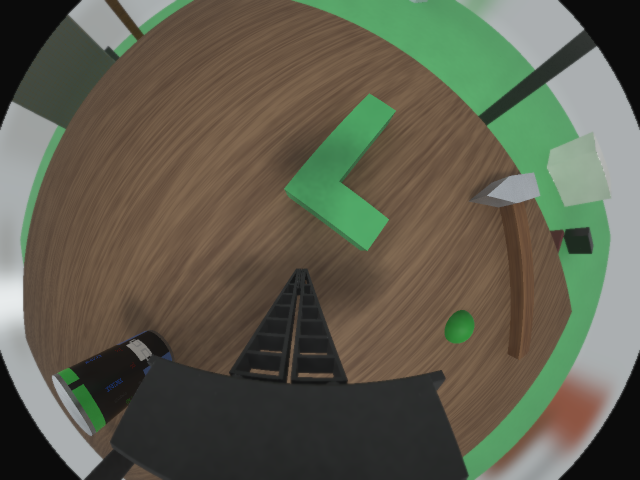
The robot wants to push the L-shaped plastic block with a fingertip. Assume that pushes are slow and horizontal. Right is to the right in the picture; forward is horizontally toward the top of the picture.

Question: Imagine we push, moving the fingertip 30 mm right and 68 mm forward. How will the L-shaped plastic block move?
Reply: It slides along with almost no turn.
